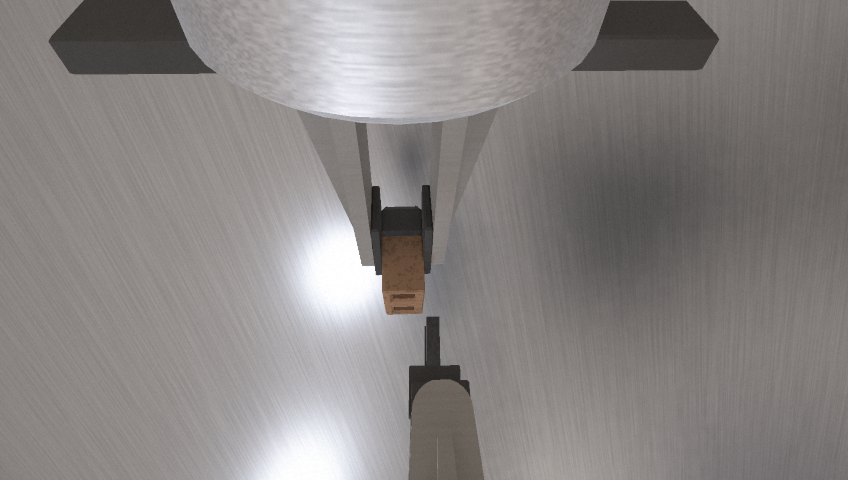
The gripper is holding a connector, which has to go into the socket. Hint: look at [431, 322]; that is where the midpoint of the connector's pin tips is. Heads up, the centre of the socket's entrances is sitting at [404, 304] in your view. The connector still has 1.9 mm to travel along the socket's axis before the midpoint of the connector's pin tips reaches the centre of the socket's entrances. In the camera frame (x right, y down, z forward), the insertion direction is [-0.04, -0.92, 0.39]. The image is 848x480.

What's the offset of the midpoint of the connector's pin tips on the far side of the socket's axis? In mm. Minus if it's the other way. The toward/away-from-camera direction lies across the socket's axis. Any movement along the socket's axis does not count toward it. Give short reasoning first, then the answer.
Tip at [431, 322], socket at [404, 304]
Gap along the axis ≈ 1.9 mm
Pushed straight in, it lands at [431, 316]
Its miss has a component of 13.2 px away from the camera
Scale that way ≈ 0.89 px/mm
Offset = 13.2 / 0.89 = 14.8 mm
Answer: 14.8
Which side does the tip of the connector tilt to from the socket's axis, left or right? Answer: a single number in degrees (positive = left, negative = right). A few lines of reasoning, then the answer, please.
Tip at [431, 322]
10 mm back along its center line: [431, 357]
If it were straight, that would be at [433, 357]
The difference has a component of 1.3 px left
At about 3.51 px/mm, that's 1.3 / 3.51 = 0.4 mm
Its rear end leans asin(0.4 / 10) = 2° that way, so its tip points right
Answer: -2
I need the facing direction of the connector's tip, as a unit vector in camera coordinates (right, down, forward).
[-0.01, -0.92, 0.40]
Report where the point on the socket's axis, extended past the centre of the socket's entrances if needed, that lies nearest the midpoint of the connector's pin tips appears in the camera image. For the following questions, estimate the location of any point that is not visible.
[404, 311]
